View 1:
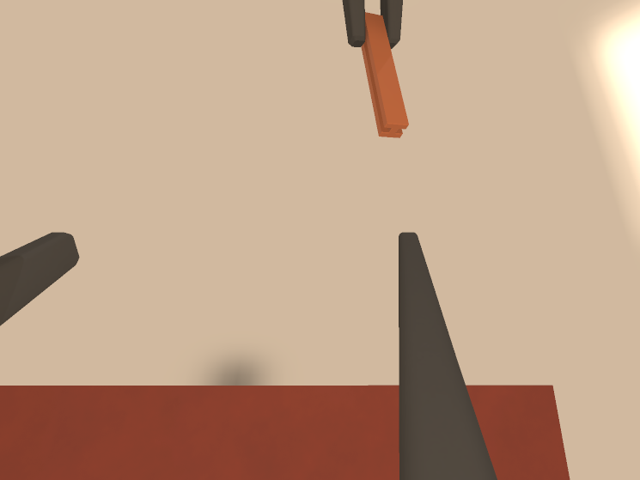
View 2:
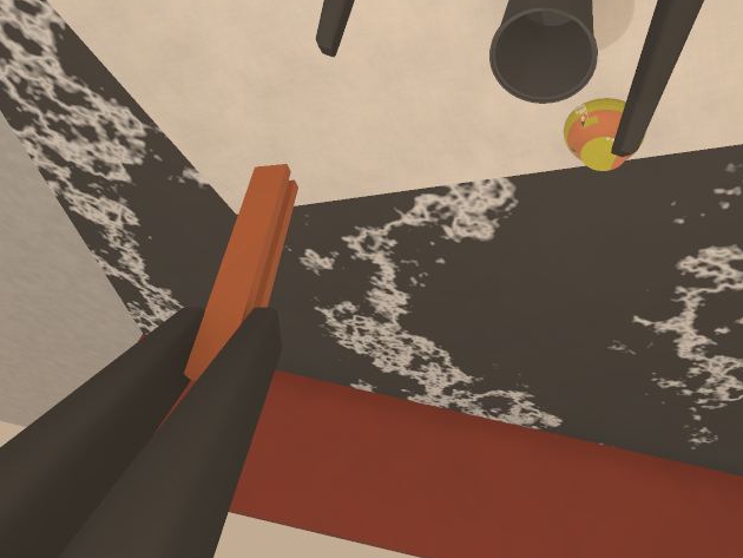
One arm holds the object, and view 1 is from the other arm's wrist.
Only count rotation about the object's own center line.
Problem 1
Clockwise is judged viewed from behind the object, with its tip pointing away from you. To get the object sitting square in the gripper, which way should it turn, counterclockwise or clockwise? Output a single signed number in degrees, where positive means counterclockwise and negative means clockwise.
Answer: -7

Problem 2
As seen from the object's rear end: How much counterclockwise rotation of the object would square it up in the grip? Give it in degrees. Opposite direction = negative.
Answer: -7

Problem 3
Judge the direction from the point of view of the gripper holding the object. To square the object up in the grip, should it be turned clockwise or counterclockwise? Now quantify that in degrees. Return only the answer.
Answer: clockwise, 7°
